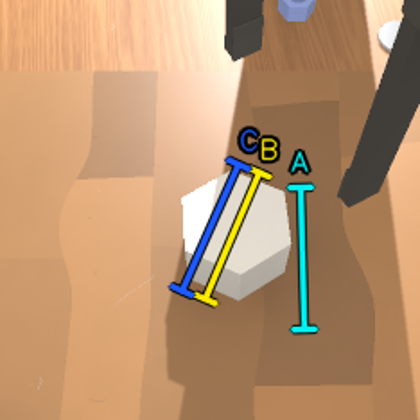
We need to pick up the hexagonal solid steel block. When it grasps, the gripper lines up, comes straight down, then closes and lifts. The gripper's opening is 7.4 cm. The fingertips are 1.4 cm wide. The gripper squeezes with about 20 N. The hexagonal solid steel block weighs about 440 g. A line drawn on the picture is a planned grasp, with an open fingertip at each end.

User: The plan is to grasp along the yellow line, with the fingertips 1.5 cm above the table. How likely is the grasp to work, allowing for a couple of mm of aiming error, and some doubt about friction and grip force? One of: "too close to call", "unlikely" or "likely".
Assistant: likely
